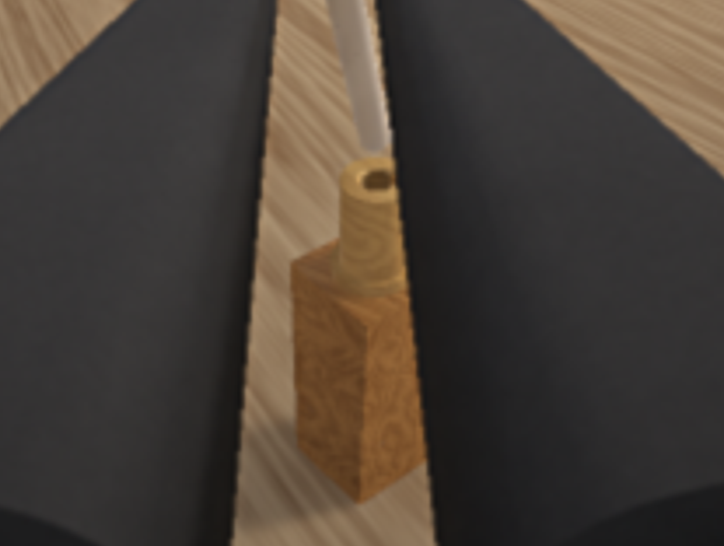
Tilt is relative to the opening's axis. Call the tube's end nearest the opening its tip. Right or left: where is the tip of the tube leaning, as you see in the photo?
right
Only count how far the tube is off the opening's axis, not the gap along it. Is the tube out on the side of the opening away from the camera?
Yes
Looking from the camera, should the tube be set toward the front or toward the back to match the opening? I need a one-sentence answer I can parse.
It should be set toward the front.
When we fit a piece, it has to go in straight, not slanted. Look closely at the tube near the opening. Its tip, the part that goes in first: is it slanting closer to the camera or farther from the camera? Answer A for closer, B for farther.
B
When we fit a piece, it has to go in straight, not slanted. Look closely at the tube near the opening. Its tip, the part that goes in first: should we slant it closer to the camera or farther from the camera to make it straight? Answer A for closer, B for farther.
A
